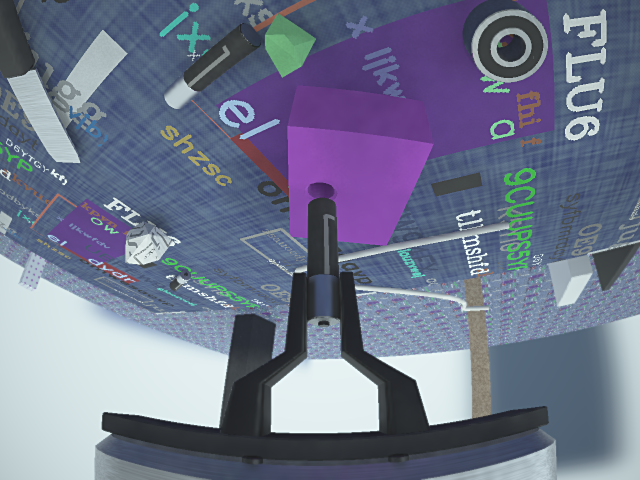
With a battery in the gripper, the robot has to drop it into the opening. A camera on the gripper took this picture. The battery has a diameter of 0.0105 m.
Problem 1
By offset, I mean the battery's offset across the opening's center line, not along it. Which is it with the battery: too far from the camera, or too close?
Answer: Too close to the camera, 5.6 mm.

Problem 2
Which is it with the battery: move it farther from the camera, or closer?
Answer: Move it farther from the camera, 5.6 mm.

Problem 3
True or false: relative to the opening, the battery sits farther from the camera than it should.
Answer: False

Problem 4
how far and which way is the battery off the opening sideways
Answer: 0.9 mm right

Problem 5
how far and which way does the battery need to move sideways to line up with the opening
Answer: 0.9 mm left

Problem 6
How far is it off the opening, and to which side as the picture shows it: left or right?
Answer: 0.9 mm to the right

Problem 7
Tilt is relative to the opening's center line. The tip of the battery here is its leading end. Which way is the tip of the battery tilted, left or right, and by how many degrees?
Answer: Left, 5 degrees

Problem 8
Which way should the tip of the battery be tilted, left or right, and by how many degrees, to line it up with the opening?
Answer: Right, 5 degrees

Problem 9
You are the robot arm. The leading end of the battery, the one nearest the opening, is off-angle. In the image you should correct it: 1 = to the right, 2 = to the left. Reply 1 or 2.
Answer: 1
